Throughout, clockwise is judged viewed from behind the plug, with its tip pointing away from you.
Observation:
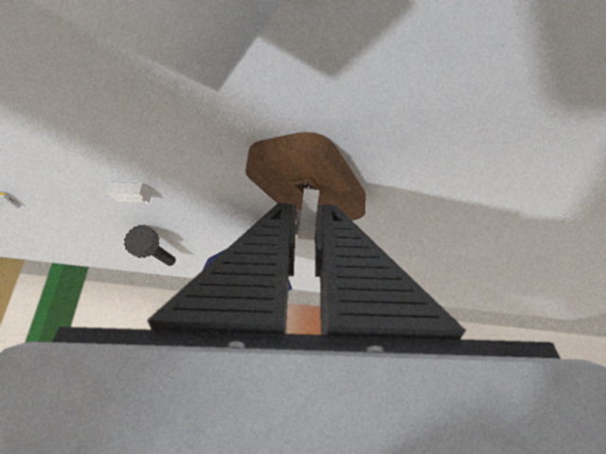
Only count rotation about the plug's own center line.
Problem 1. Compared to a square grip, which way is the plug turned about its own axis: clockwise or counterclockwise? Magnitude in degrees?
0°
